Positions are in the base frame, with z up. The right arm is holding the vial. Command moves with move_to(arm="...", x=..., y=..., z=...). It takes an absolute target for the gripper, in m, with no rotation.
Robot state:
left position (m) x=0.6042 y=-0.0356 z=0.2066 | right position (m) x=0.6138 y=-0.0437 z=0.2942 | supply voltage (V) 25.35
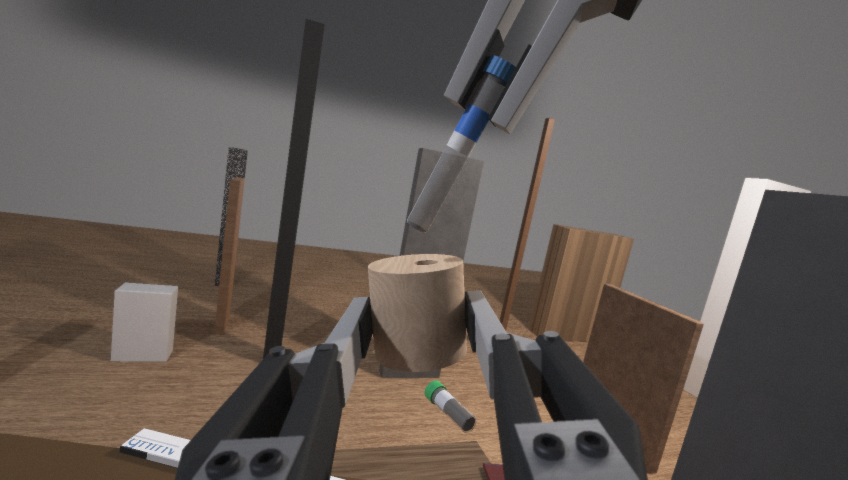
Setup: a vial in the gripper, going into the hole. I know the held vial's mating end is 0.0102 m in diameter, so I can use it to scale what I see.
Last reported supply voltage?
25.35 V
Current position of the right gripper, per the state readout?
x=0.6138 y=-0.0437 z=0.2942
